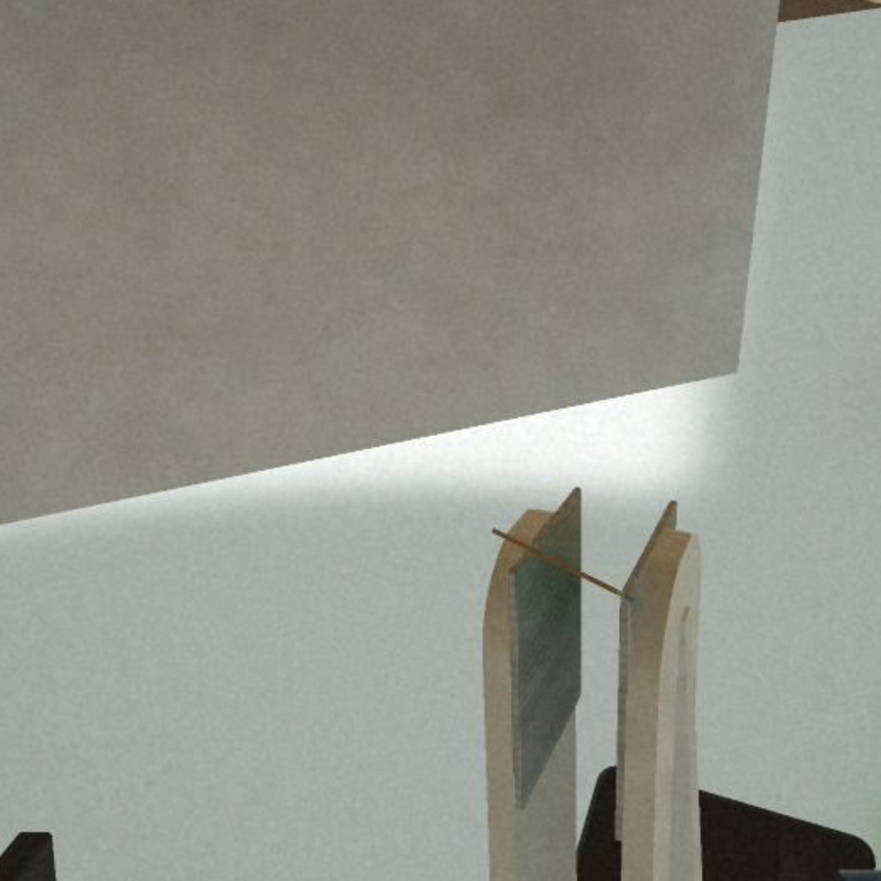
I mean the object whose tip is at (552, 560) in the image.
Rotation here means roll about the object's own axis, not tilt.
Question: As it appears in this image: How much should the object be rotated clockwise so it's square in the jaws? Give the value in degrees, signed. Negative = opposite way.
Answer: -16
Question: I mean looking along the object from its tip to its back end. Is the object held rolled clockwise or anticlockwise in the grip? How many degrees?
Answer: 16° clockwise
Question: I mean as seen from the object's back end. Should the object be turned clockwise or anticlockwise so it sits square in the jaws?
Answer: Clockwise
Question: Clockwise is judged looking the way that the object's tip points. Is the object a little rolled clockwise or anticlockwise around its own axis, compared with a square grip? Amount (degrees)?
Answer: 16° anticlockwise
